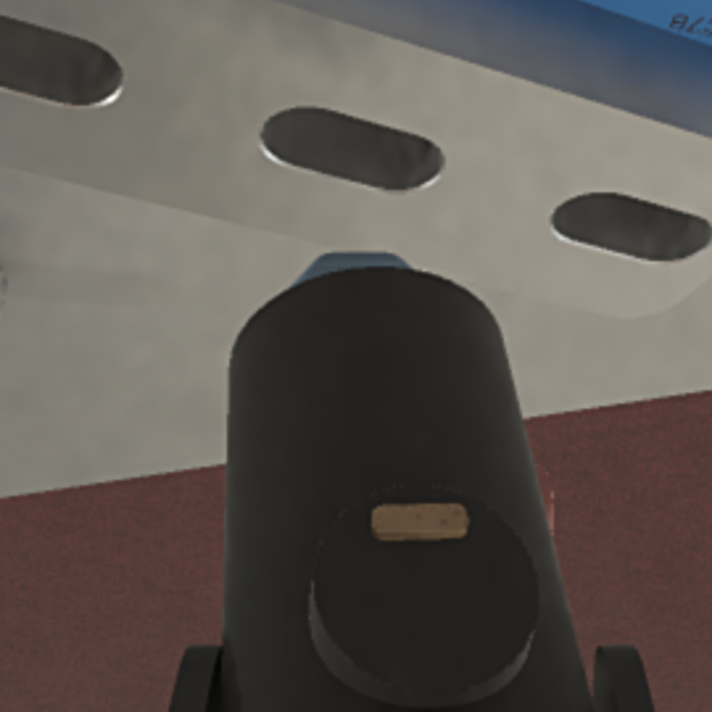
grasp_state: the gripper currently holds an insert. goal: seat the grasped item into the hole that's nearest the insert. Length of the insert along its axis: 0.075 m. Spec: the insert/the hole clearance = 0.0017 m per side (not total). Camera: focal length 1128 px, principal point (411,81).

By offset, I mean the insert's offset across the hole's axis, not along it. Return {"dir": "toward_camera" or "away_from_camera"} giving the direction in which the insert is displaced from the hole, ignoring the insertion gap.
{"dir": "toward_camera"}
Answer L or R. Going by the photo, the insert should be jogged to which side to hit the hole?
L
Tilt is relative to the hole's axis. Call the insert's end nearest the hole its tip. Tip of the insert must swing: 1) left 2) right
2
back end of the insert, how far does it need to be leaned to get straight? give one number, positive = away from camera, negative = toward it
+16°
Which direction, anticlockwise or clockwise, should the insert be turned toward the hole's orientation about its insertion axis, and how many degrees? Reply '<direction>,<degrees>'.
clockwise,18
